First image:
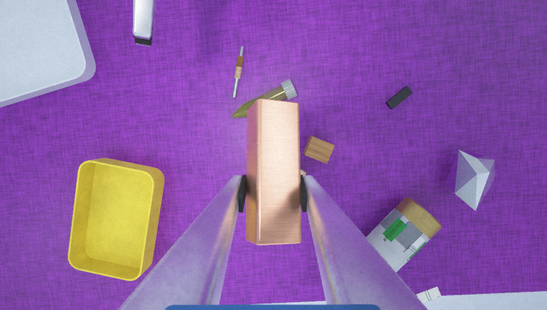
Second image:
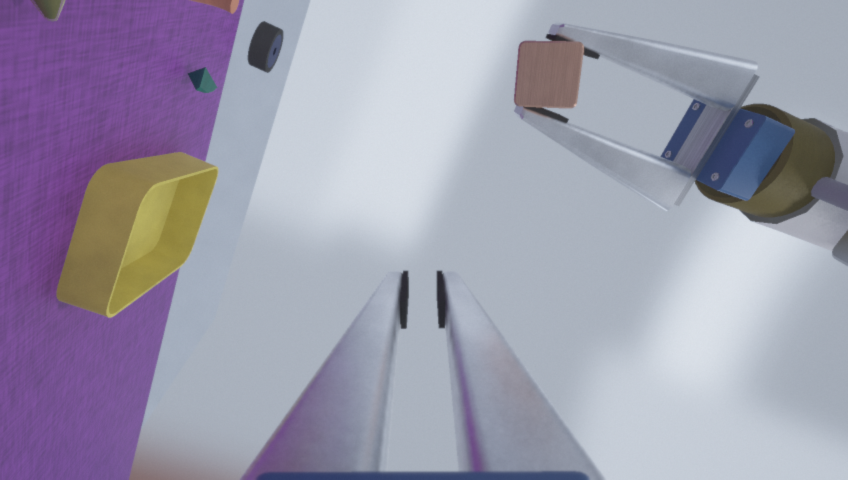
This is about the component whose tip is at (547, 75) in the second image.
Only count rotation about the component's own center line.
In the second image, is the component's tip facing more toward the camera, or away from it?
Toward
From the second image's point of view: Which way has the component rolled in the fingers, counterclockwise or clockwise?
Counterclockwise
